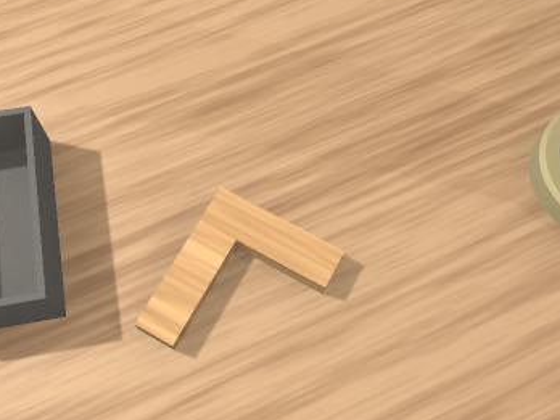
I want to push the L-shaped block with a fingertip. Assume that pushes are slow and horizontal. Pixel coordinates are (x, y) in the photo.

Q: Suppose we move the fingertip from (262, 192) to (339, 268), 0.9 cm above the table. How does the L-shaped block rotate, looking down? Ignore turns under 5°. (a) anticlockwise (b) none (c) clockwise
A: c
